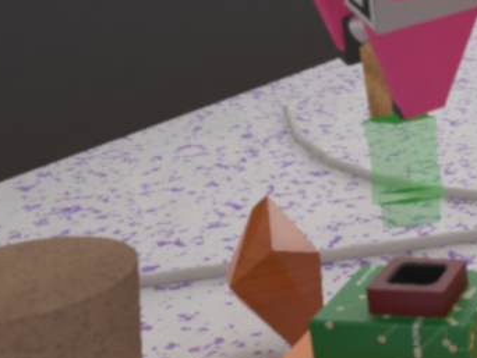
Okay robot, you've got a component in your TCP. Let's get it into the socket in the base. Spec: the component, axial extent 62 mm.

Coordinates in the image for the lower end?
(412, 224)
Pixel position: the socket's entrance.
(417, 273)
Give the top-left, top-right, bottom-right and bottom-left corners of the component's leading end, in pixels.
(382, 228), (419, 222), (442, 221), (406, 227)
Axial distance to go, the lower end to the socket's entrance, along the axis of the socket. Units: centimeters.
1.5 cm
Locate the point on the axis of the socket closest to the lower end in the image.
(412, 225)
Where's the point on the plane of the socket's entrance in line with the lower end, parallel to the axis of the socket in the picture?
(417, 273)
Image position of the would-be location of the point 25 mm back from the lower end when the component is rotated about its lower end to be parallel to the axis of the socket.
(404, 139)
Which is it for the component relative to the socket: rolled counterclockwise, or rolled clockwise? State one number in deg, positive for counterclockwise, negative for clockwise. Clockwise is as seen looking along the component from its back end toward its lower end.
-12
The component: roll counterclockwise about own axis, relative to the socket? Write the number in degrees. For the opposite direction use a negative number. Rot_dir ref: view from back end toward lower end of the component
-12
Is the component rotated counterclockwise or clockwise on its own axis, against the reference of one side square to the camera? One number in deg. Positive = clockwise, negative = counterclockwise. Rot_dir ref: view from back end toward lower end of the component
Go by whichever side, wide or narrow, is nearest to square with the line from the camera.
33
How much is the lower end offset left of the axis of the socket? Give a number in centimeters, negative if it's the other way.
0.0
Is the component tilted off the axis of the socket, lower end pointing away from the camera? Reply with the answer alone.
No
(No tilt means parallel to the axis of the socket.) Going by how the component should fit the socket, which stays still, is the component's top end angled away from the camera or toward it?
The top end is angled 24 degrees away from the camera.
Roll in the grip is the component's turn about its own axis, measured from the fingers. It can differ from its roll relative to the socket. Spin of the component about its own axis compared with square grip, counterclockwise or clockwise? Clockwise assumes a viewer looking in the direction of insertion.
Counterclockwise
